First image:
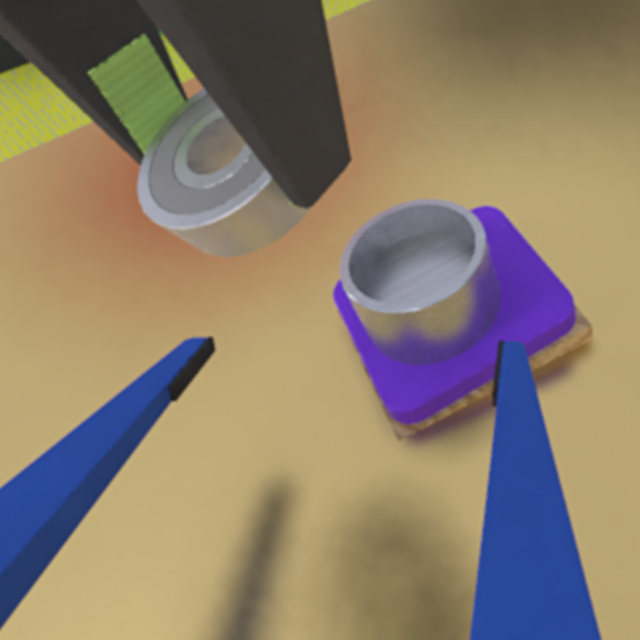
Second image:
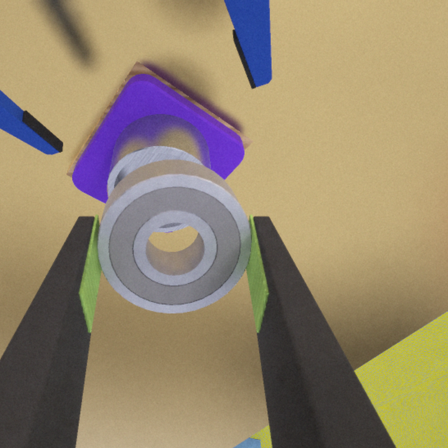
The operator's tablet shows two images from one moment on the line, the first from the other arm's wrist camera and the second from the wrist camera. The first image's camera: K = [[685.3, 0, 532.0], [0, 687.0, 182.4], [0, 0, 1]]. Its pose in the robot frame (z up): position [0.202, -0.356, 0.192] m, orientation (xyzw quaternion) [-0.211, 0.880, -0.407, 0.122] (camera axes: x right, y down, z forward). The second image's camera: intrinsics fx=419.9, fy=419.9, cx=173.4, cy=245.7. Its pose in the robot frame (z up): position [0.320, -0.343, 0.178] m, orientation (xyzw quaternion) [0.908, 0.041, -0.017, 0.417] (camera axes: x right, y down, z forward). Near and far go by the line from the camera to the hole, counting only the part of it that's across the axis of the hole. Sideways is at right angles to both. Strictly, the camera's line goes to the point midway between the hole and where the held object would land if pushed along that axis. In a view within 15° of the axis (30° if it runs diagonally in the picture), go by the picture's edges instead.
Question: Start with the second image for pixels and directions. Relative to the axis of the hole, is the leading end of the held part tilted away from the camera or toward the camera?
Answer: away

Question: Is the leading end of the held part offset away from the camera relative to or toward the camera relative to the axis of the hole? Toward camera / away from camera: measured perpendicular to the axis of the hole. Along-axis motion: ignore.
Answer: toward

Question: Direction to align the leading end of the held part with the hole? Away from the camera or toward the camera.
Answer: away

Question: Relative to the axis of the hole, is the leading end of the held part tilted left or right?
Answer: left
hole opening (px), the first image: (412, 250)
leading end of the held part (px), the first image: (257, 176)
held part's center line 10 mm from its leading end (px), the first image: (228, 153)
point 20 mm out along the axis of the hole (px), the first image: (394, 205)
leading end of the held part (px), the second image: (172, 228)
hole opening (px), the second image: (160, 193)
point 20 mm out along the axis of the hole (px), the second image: (159, 223)
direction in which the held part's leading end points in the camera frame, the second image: [-0.06, -0.45, 0.89]
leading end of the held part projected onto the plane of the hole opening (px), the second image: (172, 129)
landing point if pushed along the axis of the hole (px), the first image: (340, 324)
